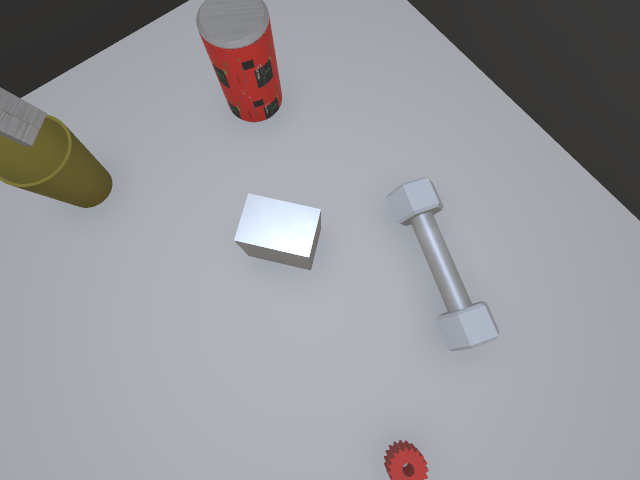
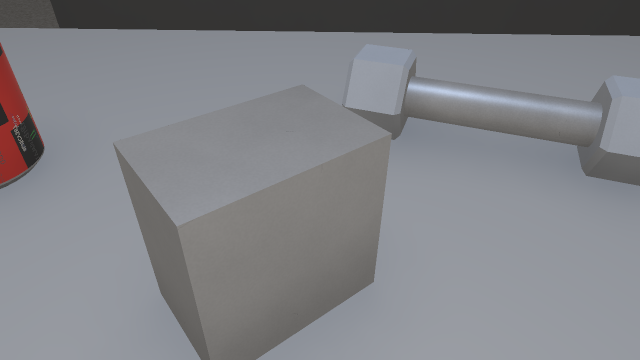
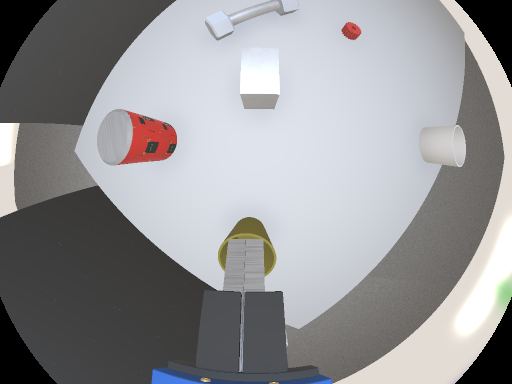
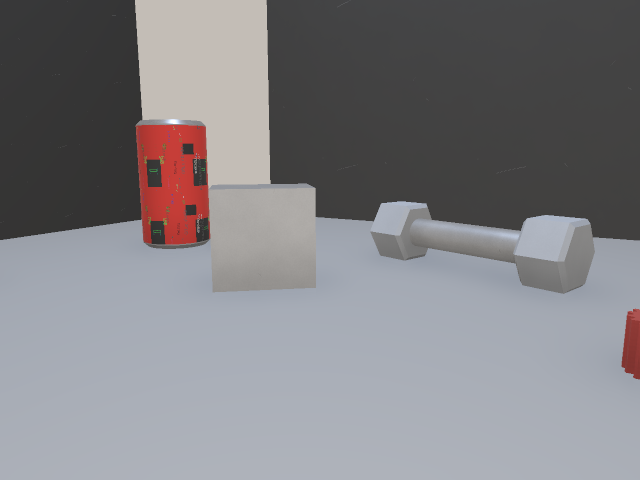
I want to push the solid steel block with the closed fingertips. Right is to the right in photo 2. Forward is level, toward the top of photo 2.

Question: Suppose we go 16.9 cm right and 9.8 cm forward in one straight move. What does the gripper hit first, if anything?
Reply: Nothing
